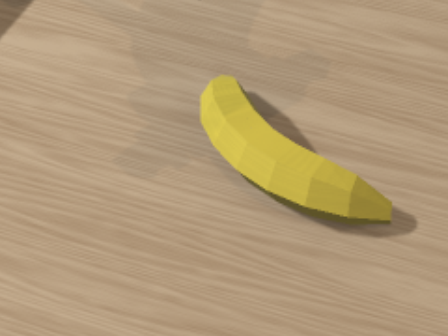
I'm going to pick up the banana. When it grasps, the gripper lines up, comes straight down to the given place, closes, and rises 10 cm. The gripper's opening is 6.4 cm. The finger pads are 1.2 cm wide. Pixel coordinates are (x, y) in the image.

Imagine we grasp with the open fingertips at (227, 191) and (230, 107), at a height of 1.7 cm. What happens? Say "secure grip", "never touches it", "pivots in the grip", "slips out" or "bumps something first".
bumps something first
